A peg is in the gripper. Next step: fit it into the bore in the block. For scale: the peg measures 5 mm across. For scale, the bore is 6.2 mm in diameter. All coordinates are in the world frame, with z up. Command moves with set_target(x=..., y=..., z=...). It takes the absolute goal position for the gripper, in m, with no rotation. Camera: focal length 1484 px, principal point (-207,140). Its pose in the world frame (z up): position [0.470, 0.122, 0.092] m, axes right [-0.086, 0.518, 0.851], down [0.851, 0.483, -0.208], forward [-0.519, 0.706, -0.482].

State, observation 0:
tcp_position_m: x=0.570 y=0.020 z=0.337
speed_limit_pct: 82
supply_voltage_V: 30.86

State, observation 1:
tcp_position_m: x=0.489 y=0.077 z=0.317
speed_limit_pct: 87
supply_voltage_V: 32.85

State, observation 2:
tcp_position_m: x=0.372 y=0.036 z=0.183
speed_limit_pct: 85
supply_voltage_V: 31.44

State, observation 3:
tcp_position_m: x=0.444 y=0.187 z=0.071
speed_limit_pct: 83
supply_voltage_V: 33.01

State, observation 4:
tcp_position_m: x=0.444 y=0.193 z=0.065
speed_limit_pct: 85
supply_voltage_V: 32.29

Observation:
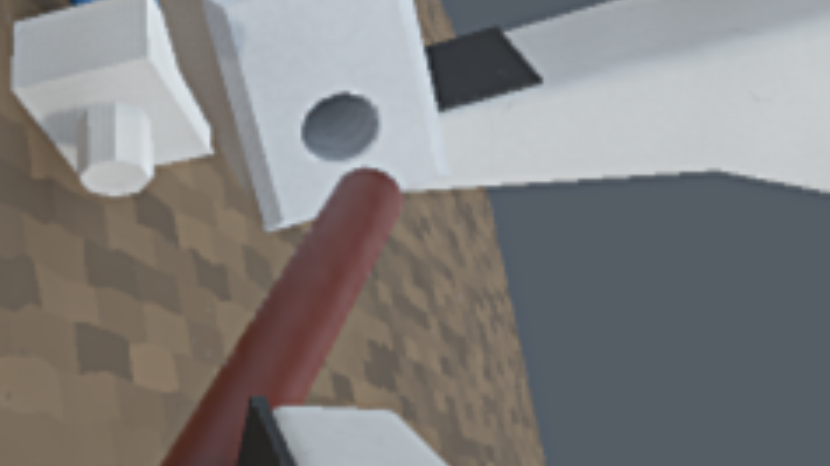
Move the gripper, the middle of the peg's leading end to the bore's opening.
set_target(x=0.433, y=0.200, z=0.062)
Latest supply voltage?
32.29 V
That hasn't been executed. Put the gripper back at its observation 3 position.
set_target(x=0.444, y=0.187, z=0.071)
